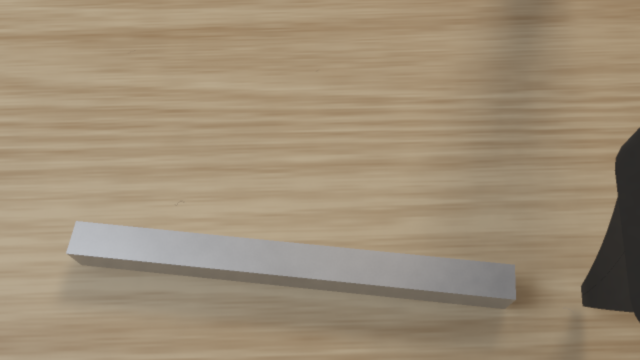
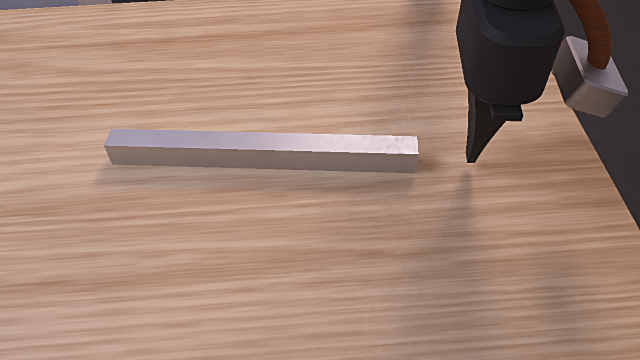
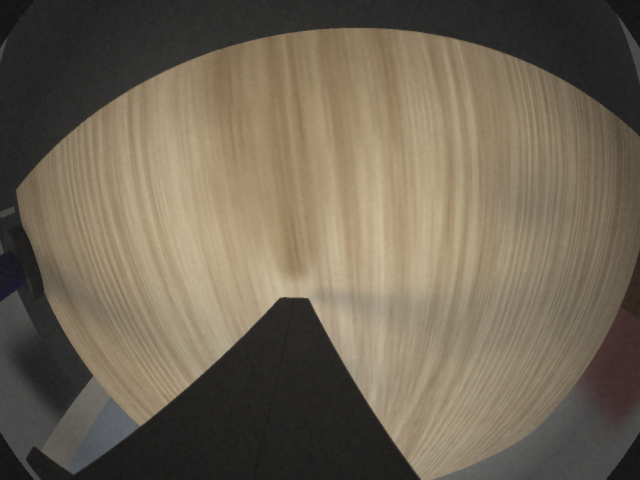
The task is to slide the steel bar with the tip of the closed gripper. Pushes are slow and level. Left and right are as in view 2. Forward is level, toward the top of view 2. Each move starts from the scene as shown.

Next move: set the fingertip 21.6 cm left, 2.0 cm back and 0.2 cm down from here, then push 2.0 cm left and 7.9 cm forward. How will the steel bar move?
It slides, and turns clockwise by about 25° (seen from above).

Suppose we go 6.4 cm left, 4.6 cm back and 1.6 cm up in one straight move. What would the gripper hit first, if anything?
Nothing

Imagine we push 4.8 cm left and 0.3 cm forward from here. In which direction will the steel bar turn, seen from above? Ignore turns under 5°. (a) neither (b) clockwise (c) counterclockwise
a

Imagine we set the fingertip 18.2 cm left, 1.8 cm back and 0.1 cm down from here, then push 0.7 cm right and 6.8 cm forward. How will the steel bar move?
It slides, and turns clockwise by about 20° (seen from above).

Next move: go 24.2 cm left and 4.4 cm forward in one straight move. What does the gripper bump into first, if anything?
The steel bar

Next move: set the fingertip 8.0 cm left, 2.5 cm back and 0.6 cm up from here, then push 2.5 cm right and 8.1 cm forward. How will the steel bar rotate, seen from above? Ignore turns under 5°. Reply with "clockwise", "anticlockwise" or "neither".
anticlockwise

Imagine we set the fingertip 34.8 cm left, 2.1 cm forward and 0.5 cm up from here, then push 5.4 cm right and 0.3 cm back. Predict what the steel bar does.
It slides along with almost no turn.

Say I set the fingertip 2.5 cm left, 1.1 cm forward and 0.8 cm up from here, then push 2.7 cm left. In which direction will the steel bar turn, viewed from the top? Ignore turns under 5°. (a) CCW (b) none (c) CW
b
